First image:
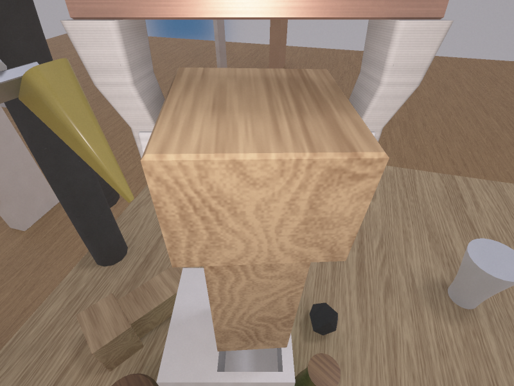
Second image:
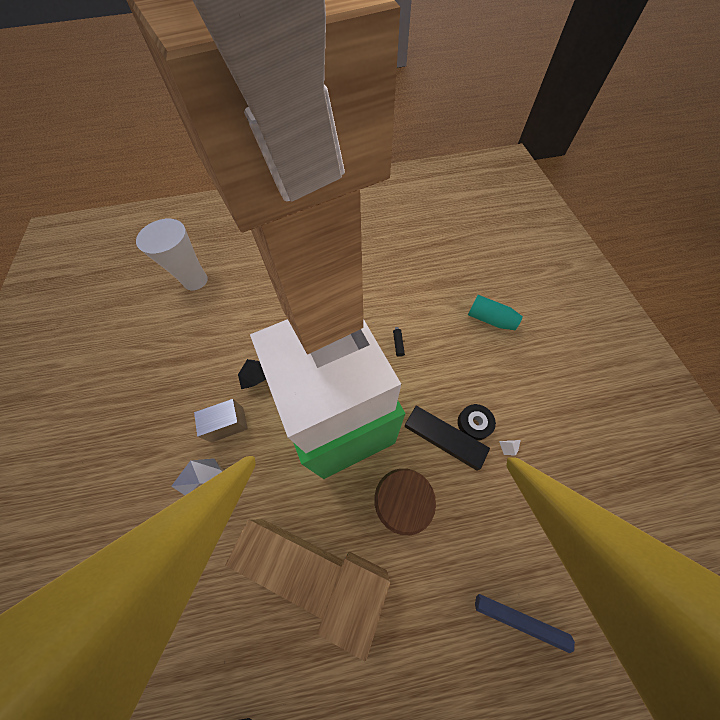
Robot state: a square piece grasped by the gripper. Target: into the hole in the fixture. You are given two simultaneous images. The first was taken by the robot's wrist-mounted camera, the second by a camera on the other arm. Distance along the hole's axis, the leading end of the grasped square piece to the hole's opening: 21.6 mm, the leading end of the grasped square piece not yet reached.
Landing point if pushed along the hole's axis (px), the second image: (326, 336)
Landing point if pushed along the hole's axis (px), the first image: (251, 330)
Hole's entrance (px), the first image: (250, 337)

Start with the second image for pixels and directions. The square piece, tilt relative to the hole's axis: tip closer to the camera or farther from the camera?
Closer
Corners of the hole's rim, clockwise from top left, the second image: (296, 323), (346, 303), (370, 345), (317, 368)

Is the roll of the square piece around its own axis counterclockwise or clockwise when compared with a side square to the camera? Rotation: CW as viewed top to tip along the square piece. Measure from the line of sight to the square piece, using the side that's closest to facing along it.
Counterclockwise
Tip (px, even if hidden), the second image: (322, 319)

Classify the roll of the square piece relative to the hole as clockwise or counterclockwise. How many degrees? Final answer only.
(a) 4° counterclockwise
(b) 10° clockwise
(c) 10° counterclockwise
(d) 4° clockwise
a
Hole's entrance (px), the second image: (332, 334)

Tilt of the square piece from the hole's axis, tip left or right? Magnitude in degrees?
1° left

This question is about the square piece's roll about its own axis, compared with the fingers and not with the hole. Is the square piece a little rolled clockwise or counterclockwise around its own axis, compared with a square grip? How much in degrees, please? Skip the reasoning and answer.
4° counterclockwise
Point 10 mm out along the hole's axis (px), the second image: (331, 326)
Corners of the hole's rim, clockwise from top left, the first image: (223, 308), (279, 308), (282, 371), (217, 371)
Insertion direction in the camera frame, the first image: [0.00, 0.76, 0.65]
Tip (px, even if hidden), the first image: (250, 315)

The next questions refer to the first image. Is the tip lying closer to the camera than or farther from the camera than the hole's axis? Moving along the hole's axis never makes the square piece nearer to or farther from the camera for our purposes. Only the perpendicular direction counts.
Farther

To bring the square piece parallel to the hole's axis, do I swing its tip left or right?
Right

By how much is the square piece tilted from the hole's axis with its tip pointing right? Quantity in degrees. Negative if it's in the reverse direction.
-2
